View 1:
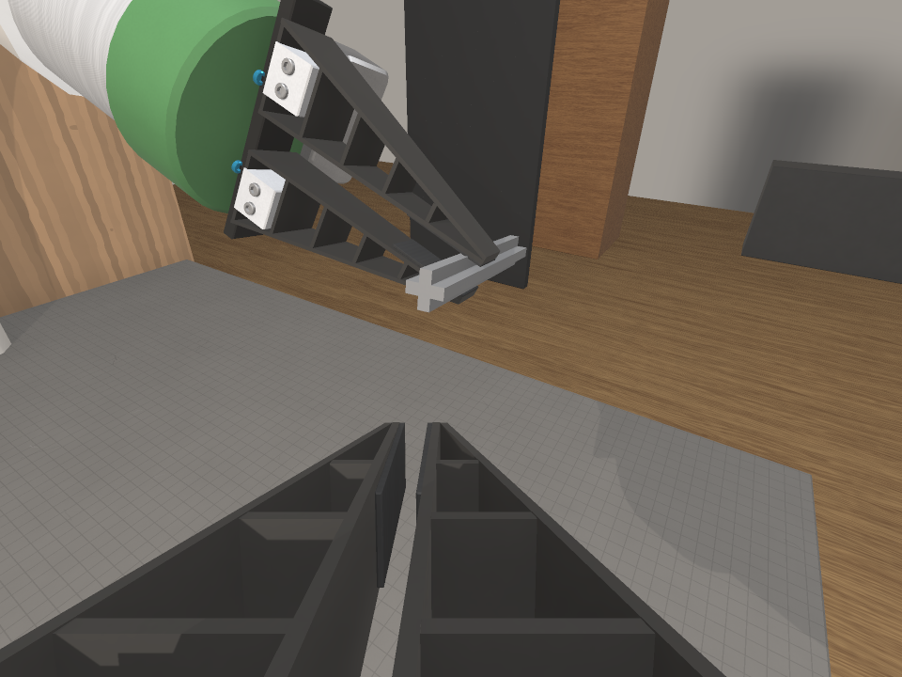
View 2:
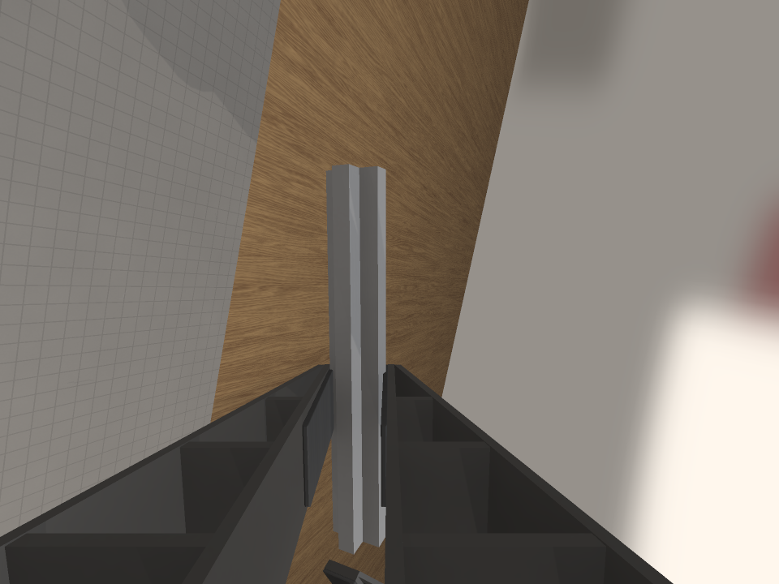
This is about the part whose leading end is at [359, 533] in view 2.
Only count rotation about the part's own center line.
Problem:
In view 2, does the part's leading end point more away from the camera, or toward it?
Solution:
Away

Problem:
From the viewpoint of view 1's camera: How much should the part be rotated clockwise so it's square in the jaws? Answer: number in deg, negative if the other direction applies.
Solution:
24
